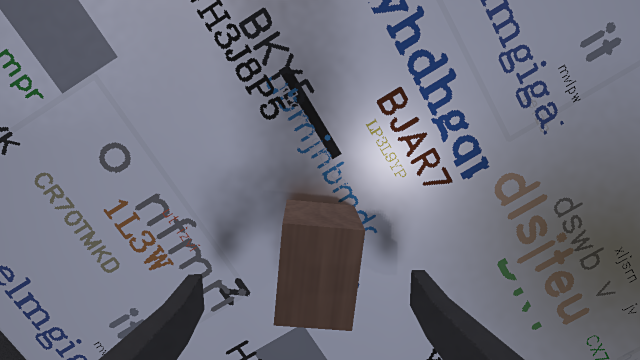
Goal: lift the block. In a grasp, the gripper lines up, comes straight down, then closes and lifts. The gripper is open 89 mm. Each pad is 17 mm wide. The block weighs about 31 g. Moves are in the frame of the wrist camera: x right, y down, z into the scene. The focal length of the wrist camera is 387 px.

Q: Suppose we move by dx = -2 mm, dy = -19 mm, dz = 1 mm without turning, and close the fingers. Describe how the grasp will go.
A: It's held firmly, and lifts cleanly.

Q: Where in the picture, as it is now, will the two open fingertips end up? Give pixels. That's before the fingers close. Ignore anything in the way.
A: (199, 247) and (405, 243)

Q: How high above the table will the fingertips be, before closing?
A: 22 mm

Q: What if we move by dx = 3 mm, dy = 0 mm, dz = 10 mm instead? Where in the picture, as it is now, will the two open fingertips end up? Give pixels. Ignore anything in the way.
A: (215, 286) and (411, 282)

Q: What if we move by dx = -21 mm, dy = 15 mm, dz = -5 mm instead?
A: (150, 333) and (364, 327)

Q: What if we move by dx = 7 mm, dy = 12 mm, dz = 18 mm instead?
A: (229, 305) and (415, 301)

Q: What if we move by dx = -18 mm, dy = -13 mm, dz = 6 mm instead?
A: (165, 258) and (366, 254)

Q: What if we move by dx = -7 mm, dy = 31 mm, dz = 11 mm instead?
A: (194, 352) and (388, 347)
